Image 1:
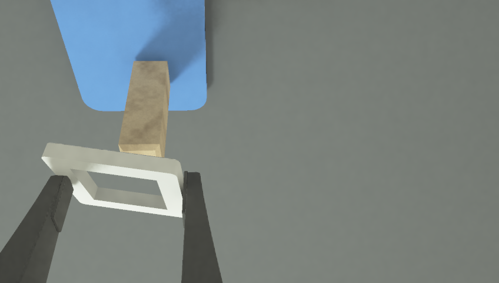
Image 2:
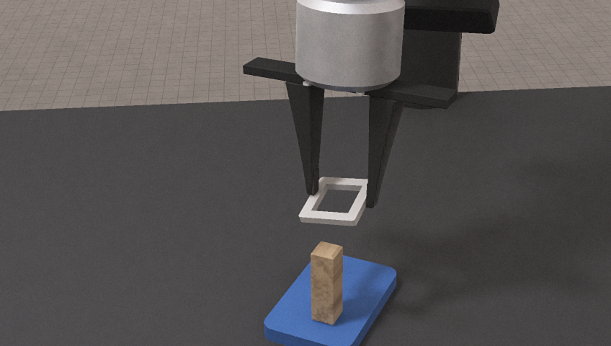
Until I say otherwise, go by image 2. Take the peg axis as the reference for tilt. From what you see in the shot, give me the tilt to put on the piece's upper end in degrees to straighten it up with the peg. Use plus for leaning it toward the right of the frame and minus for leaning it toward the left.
14.8°
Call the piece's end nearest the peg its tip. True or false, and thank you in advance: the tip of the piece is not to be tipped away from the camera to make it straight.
True
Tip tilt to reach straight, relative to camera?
8.4° toward the camera.
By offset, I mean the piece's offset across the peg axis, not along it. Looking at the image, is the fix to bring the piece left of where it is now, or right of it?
The fix is to bring it left.
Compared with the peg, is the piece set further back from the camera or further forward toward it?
Further back
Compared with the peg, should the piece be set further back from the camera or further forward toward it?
Further forward
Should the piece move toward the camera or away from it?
toward
